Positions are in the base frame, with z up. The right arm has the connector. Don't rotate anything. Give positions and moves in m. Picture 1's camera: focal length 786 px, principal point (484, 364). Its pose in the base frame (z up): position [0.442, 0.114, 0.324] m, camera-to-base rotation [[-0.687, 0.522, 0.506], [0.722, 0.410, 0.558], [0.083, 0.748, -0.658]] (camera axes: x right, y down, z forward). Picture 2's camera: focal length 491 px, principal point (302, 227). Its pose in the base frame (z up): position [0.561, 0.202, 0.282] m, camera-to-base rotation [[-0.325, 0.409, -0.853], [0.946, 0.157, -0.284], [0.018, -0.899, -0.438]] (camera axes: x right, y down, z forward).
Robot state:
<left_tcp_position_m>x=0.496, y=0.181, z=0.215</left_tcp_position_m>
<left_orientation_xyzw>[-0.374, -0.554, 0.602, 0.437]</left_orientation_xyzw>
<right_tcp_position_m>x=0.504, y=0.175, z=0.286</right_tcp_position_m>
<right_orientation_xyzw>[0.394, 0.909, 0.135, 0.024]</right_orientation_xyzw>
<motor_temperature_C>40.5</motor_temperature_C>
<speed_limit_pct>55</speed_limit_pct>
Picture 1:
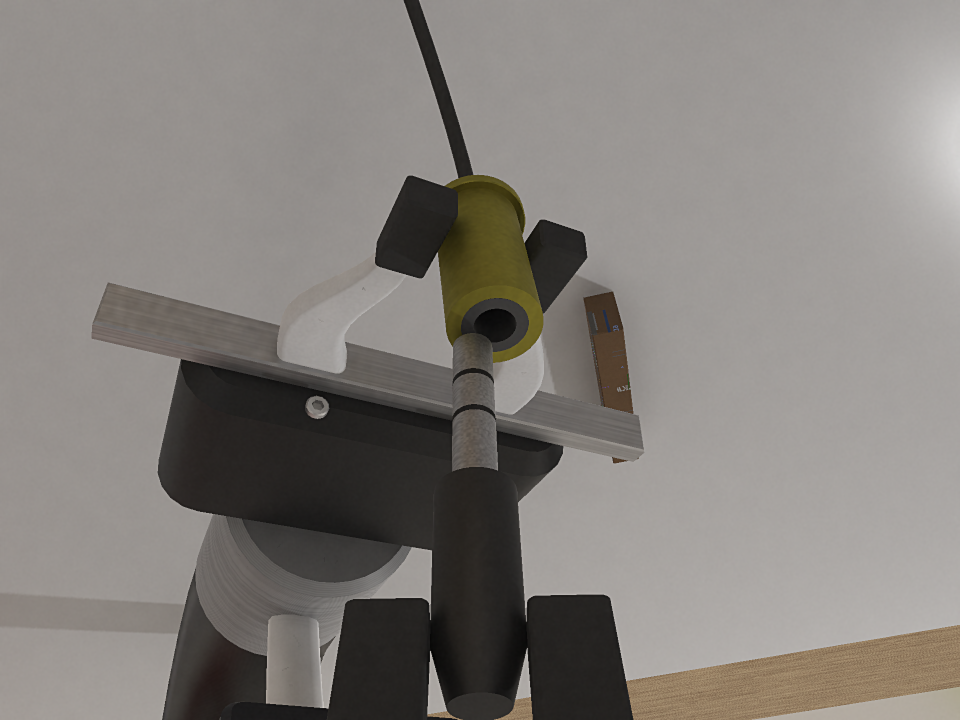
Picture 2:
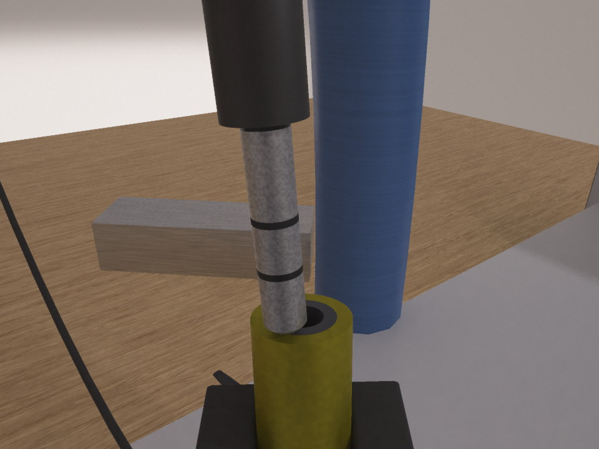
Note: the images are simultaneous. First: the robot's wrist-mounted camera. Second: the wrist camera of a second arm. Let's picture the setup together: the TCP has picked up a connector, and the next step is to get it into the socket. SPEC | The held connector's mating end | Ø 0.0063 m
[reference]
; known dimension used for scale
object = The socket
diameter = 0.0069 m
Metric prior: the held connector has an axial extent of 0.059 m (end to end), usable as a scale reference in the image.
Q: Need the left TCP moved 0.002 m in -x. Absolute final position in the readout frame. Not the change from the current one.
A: x=0.494, y=0.181, z=0.215
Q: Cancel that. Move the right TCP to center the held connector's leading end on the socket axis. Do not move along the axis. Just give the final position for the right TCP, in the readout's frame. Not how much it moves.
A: x=0.499, y=0.176, z=0.286
